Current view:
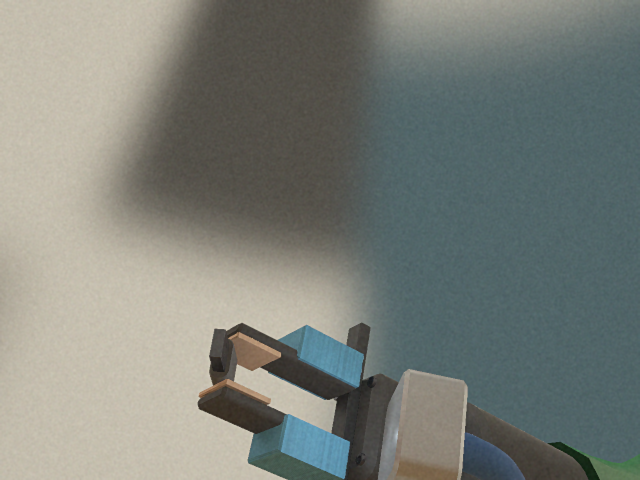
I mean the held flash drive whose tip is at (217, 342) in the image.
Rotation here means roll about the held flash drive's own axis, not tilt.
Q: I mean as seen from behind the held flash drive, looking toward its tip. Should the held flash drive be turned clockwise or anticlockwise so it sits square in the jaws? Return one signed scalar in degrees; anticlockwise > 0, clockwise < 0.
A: 4
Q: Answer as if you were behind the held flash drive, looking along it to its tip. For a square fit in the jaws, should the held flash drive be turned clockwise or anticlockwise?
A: anticlockwise
